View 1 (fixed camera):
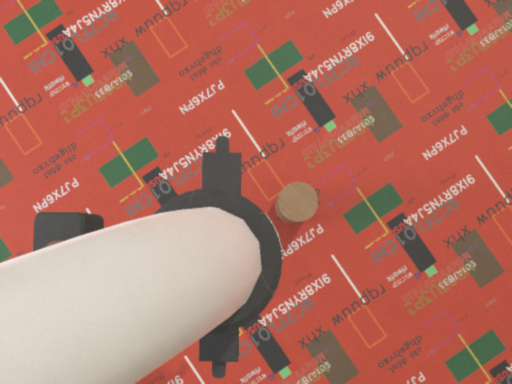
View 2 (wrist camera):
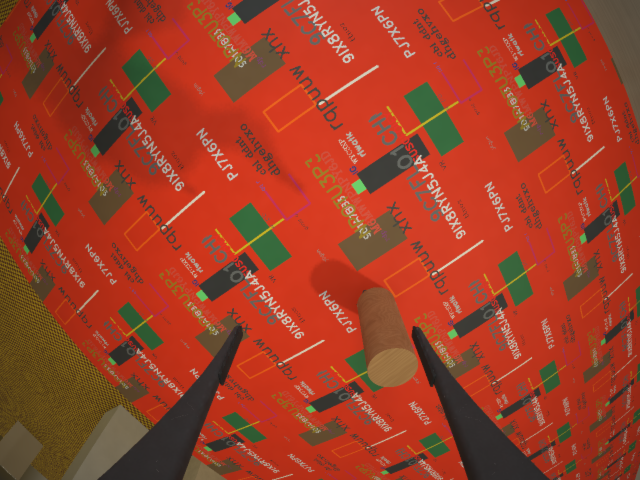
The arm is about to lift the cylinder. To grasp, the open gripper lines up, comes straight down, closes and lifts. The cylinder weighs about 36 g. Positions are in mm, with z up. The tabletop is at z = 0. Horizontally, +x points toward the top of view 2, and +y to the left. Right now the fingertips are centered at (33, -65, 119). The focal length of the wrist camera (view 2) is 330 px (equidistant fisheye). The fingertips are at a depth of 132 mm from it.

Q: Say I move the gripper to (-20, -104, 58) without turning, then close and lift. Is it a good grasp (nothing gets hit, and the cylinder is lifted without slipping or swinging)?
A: Yes.

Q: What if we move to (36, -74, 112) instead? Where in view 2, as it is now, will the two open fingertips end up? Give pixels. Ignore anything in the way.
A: (267, 318) and (430, 317)

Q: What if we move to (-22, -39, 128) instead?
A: (204, 424) and (345, 433)

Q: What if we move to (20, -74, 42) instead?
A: (285, 282) and (396, 282)

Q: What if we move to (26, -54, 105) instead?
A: (228, 325) and (380, 327)
